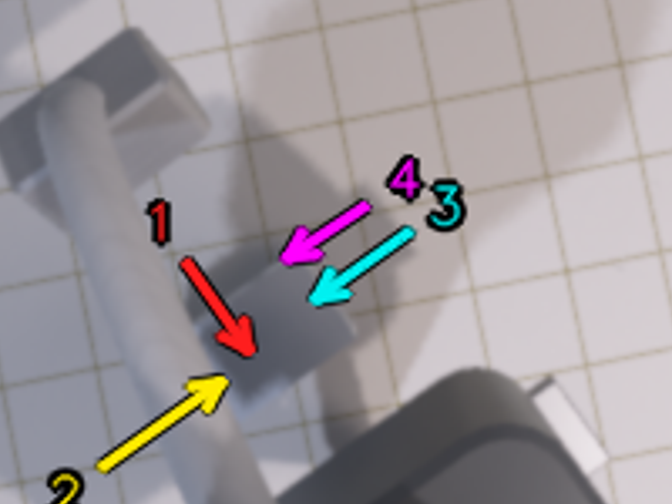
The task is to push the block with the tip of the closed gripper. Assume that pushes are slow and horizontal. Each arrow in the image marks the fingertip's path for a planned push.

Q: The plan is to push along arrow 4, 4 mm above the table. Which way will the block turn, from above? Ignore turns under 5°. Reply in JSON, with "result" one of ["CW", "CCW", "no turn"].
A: {"result": "CCW"}
